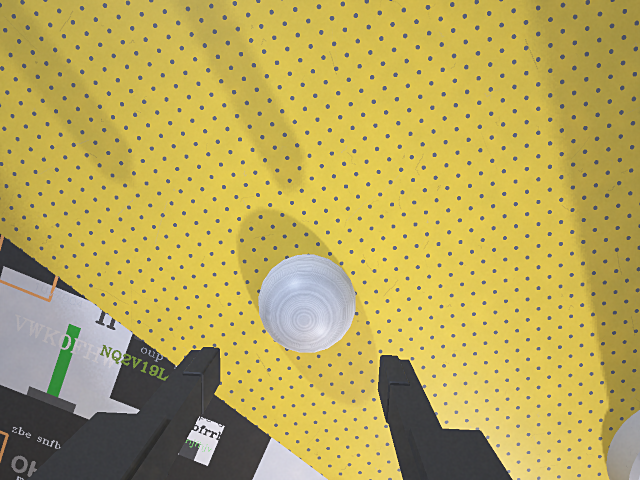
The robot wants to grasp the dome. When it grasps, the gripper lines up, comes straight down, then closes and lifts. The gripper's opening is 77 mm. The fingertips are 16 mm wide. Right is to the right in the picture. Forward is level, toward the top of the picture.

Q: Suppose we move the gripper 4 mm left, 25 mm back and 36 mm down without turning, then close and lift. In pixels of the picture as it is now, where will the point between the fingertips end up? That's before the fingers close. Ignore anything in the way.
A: (298, 376)

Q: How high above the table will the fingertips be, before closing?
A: 22 mm

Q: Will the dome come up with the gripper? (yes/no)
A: no

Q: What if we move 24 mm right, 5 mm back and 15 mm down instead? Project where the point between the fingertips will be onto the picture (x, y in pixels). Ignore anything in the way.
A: (346, 363)

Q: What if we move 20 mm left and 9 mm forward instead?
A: (258, 352)

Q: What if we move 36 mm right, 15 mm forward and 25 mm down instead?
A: (368, 321)

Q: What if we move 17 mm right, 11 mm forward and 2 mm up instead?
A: (334, 350)
